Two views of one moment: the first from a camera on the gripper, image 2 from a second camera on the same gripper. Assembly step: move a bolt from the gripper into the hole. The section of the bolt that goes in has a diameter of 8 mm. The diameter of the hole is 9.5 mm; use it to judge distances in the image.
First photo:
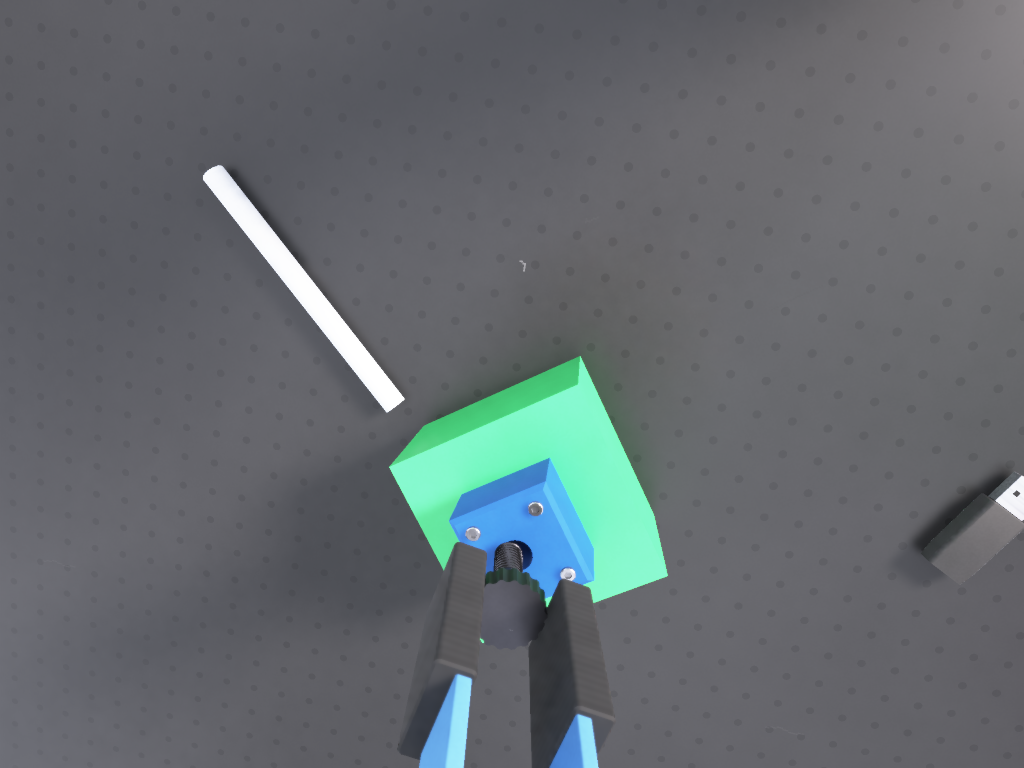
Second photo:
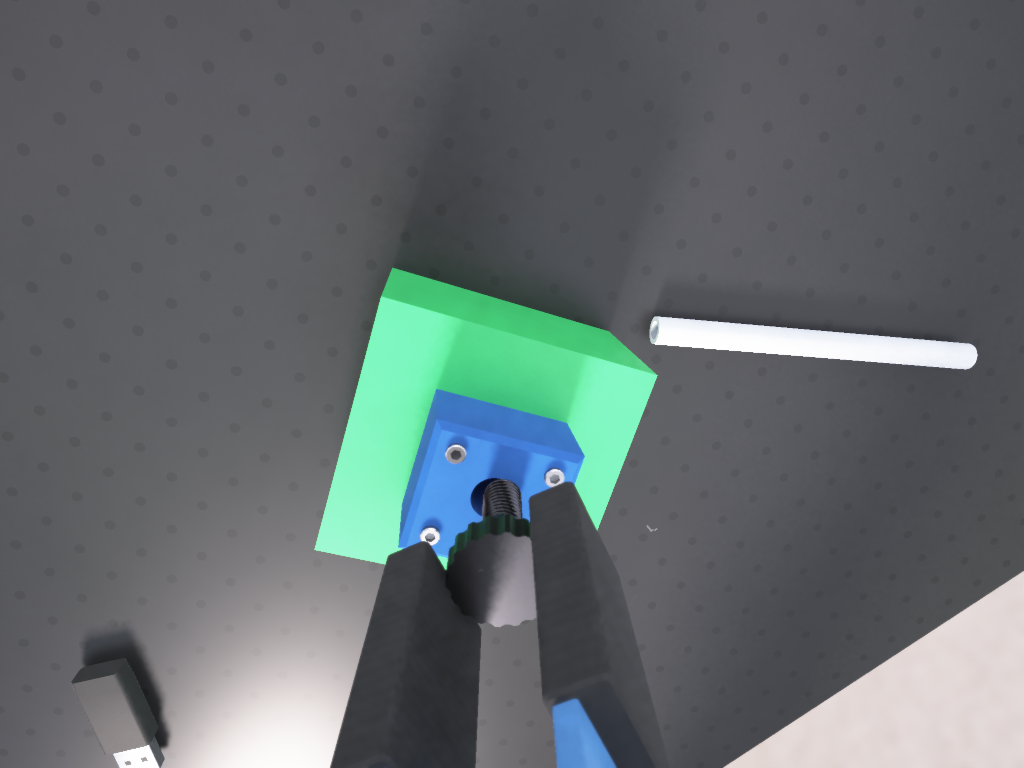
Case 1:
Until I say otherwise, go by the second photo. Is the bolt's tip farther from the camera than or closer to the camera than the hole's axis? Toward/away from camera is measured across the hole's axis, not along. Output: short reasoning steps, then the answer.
The second photo: tip at (502, 494), hole at (493, 498)
The first photo: tip at (508, 554), hole at (515, 555)
Let g be the gap along the axis, d the offset away from the second photo's camera, and s the offset to the right in the second photo
s ≈ 2.1 mm
In the second photo it looks -0.4 mm out along the axis: 0.47 g + 0.88 d - 0.01 s = -0.4
In the first photo it looks 0.0 mm out along the axis: 0.47 g - 0.8 d - 0.37 s = 0.0
Solving: g = 0.5 mm, d = -0.7 mm
So: Closer
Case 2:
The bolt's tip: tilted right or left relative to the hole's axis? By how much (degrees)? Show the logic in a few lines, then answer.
Tip at (502, 494)
20 mm back along its center line: (502, 551)
If it were straight, that would be at (513, 546)
The difference has a component of 12.3 px left
At about 5.58 px/mm, that's 12.3 / 5.58 = 2.2 mm
Its tail end leans asin(2.2 / 20) = 6° that way, so its tip points right
So: 6 deg right
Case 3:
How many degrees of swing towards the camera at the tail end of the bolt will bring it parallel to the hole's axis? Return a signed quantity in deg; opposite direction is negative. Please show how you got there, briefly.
Tip at (502, 494)
20 mm back along its center line: (502, 551)
If it were straight, that would be at (513, 546)
The difference has a component of 2.9 px farther from the camera
At about 4.84 px/mm, that's 2.9 / 4.84 = 0.6 mm
Its tail end leans asin(0.6 / 20) = 2° that way, so its tip points closer to the camera
So: +2
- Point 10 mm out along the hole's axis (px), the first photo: (511, 573)
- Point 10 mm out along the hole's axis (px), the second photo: (497, 522)
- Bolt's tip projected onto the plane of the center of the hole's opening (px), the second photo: (502, 493)
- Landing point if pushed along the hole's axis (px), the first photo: (508, 553)
